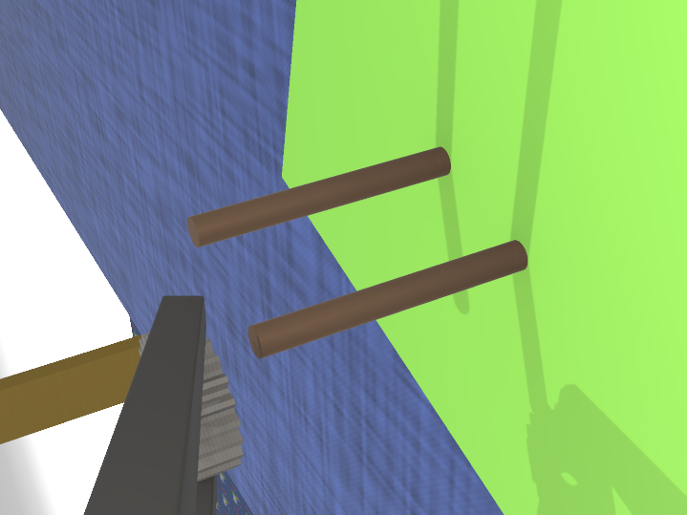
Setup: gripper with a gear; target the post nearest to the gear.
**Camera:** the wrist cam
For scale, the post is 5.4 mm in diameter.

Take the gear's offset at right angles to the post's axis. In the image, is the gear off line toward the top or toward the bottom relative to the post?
Toward the bottom
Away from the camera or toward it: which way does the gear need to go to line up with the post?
away
